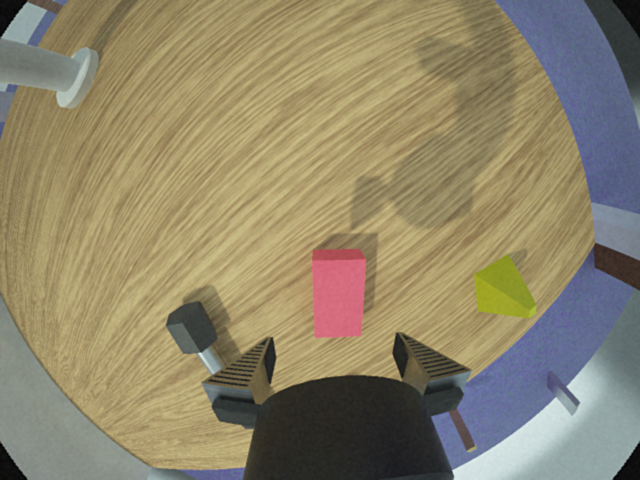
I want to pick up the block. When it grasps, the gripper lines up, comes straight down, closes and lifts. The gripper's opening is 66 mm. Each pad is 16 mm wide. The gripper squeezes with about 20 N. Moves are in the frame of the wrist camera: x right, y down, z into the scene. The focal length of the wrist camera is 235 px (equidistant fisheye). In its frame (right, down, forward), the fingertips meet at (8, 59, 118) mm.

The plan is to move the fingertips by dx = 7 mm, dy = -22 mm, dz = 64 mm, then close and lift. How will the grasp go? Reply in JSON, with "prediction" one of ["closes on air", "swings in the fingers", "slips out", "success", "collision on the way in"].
{"prediction": "closes on air"}

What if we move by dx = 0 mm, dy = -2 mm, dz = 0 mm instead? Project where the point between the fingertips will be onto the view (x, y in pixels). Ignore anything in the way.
(335, 344)

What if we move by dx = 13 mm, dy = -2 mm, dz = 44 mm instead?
(349, 318)

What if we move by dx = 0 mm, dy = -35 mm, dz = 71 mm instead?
(330, 269)

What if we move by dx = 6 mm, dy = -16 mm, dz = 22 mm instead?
(343, 308)
